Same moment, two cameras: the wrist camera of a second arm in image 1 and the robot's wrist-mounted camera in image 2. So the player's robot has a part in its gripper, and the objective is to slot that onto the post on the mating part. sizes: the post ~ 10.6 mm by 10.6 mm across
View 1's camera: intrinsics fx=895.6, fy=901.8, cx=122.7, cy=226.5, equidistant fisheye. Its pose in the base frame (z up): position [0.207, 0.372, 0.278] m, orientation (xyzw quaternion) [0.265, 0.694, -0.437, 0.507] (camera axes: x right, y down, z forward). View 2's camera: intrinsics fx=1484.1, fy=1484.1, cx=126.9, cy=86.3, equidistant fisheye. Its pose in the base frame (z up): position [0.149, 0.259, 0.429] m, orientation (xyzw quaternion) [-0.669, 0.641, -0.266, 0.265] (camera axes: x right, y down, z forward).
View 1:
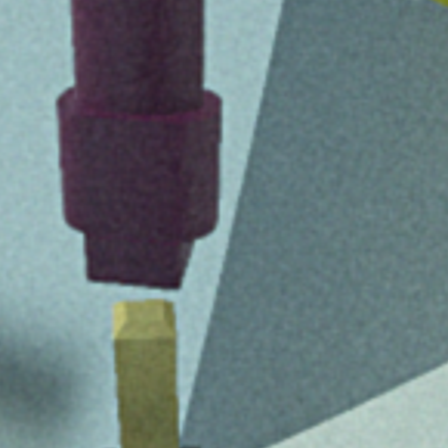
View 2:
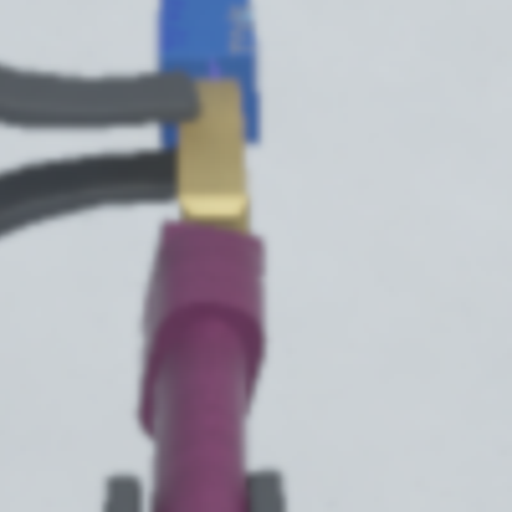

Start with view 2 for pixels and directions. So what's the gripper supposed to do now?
Roll the part 13° counterclockwise, as seen from its rear end. Move the part 1.9 mm right. Then guide it straight on.

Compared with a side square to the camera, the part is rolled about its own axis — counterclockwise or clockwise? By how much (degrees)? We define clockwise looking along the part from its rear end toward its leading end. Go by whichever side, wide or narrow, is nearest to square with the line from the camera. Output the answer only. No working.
clockwise, 11°
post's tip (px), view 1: (144, 310)
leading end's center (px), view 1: (141, 261)
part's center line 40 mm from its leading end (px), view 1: (137, 16)
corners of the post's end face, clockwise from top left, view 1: (124, 300), (162, 298), (164, 320), (124, 322)
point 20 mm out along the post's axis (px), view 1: (139, 202)
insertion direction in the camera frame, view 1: [0.05, 0.88, 0.48]
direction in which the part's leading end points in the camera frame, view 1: [0.03, 0.86, 0.50]
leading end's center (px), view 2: (203, 270)
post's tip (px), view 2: (215, 234)
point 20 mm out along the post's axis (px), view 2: (218, 304)
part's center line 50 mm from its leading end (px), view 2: (198, 494)
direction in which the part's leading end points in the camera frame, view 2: [0.06, -0.41, 0.91]
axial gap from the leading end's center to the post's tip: 10.5 mm
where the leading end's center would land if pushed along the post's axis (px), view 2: (202, 234)
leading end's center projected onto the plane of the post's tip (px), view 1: (144, 316)

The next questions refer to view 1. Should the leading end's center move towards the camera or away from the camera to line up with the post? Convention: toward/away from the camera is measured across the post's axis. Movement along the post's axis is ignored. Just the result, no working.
away

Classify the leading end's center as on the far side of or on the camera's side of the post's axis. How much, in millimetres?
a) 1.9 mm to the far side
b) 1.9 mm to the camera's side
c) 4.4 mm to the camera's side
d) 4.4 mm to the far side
b
